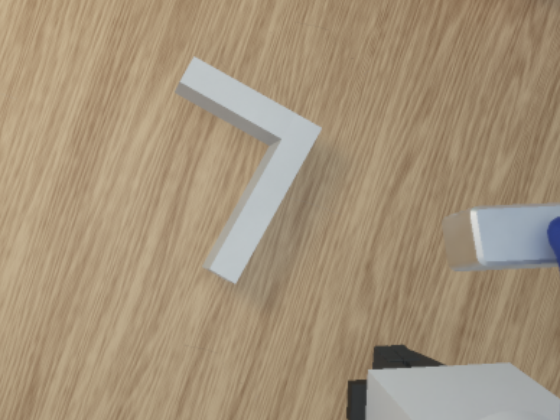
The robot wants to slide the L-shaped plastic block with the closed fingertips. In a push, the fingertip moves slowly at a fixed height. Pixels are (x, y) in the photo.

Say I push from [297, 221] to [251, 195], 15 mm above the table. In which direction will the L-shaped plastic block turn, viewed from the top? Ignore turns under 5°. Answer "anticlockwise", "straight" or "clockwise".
clockwise
